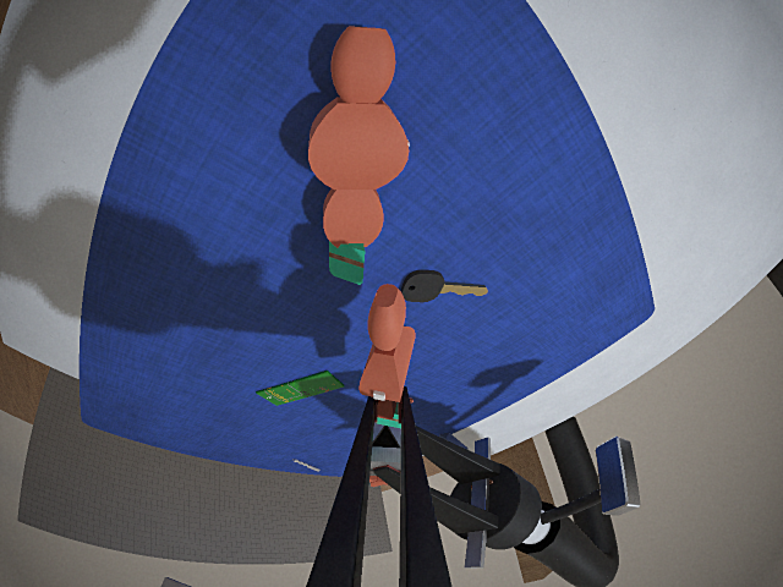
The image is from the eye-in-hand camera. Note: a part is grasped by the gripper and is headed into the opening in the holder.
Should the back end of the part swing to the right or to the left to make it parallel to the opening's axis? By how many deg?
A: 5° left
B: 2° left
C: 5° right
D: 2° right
D
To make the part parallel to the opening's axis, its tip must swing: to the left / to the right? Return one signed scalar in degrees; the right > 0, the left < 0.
-2
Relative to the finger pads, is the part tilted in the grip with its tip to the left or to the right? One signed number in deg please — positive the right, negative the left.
2
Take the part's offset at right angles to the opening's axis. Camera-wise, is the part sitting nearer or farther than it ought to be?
farther
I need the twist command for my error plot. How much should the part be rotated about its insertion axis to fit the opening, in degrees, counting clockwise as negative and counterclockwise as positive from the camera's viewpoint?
11°
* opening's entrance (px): (385, 439)
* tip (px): (391, 420)
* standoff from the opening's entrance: 23.3 mm
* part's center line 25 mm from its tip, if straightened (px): (392, 403)
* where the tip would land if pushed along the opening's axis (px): (390, 433)
